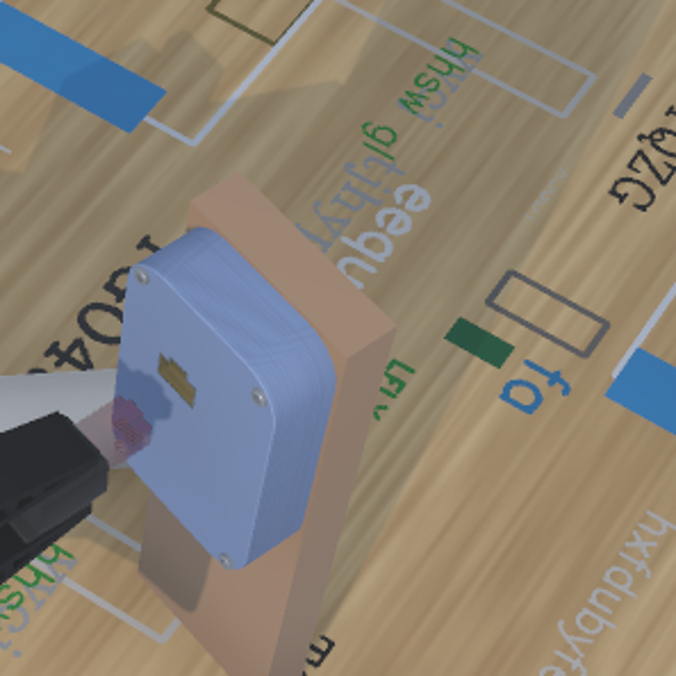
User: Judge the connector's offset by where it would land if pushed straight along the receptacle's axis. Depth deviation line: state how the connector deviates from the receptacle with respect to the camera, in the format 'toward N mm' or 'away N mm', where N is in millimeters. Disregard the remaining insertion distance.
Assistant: away 4.3 mm
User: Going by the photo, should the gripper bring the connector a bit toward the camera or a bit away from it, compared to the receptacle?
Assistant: A bit toward the camera, 4.3 mm.
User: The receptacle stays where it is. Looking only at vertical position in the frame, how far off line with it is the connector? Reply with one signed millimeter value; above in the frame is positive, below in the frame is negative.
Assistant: -2.4 mm
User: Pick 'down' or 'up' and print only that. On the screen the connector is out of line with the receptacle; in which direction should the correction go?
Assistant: up
